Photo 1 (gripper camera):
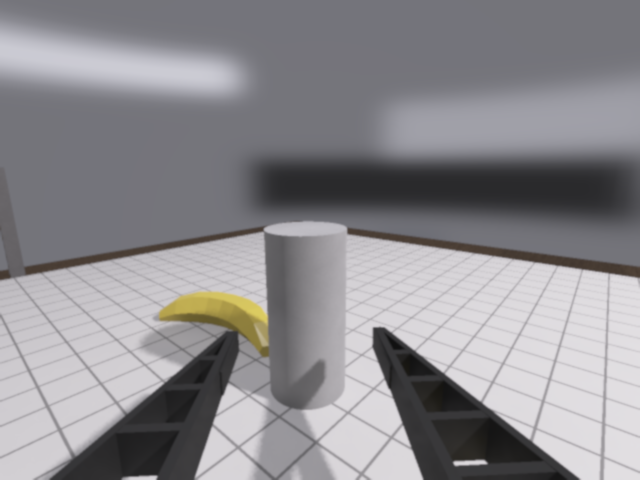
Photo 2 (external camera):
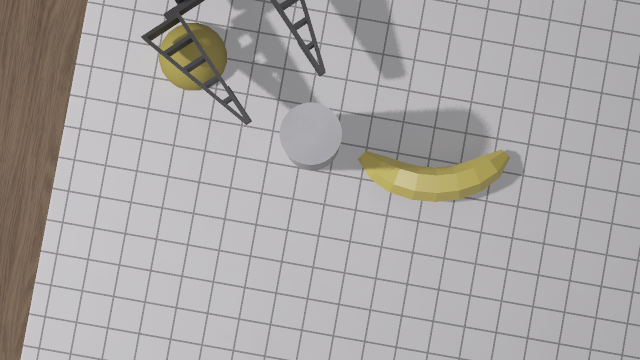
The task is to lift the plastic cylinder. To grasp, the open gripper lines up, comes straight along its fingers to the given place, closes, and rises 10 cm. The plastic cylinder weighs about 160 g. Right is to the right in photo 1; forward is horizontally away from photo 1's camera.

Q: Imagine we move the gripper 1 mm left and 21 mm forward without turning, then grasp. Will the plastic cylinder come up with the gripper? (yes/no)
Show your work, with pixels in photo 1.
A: Open fingertips: (245, 322) and (364, 319)
Their height above the table: 52 mm
Way in: clear.
The fingers overlap it by 6 mm from their tips.
They only catch its edge, so the first finger pushes it aside.
Answer: no

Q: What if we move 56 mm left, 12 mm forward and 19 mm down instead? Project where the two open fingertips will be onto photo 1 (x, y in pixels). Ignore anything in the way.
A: (142, 362) and (266, 358)

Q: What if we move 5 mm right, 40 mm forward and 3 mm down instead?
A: (262, 312) and (369, 309)
